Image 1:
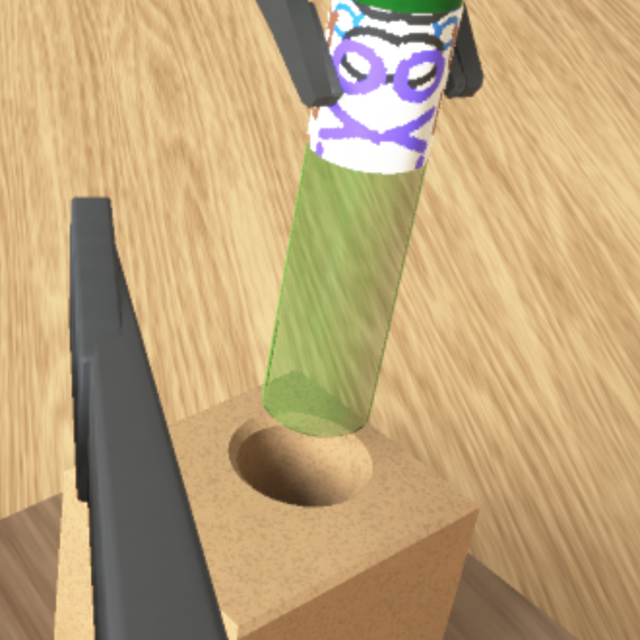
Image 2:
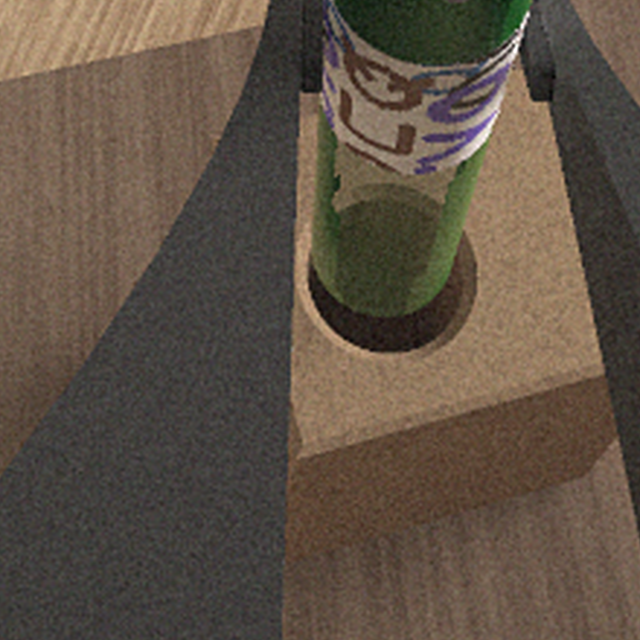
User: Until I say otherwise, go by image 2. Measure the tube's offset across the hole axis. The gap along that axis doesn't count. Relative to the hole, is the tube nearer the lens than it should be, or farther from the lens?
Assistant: Nearer
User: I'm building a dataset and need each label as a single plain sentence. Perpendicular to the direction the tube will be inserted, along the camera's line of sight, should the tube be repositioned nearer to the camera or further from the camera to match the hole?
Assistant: It should be repositioned further from the camera.
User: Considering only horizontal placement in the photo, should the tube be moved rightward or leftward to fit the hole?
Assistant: It should be moved rightward.
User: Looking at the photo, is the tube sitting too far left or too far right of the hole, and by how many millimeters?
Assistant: Too far left, 1.6 mm
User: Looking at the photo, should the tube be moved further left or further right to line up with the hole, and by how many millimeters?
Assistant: Further right, 1.6 mm
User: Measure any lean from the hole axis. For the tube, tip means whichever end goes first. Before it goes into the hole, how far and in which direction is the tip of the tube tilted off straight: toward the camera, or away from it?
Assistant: 4° away from the camera
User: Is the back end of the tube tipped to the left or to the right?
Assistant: left
